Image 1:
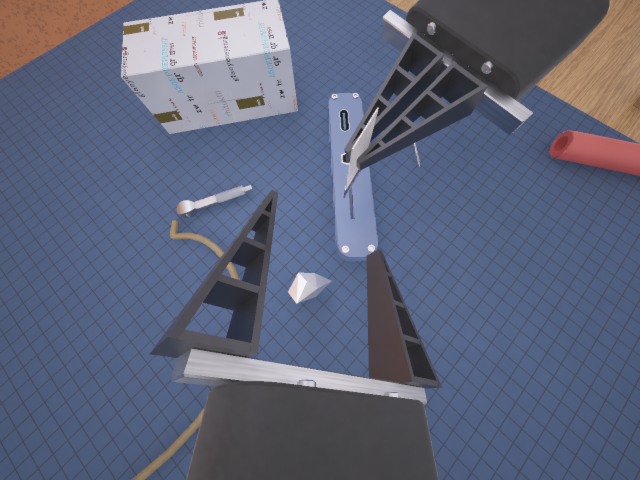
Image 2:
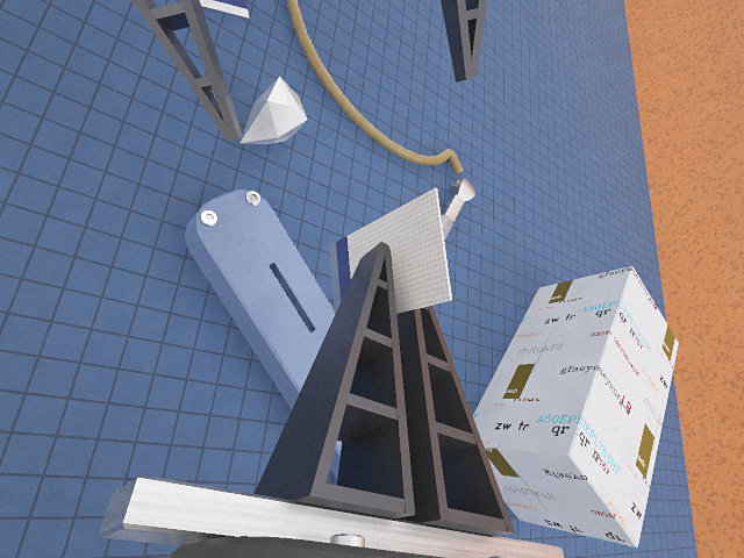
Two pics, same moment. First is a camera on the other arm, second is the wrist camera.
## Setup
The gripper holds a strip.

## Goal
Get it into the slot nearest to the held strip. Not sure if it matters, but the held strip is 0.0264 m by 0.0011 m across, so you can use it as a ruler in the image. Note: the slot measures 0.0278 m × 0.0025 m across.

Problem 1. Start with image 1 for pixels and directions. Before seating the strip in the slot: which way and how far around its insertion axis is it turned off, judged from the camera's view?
clockwise 31.7°
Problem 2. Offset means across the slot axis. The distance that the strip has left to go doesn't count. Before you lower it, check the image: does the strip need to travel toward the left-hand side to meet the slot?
No
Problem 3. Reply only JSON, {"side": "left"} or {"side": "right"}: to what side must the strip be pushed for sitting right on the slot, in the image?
{"side": "right"}
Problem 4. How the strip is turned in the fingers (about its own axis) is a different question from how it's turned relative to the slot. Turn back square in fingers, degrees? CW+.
+20.8°
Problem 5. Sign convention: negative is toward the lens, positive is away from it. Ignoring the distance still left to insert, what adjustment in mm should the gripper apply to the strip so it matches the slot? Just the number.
-2
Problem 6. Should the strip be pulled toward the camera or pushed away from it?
pulled
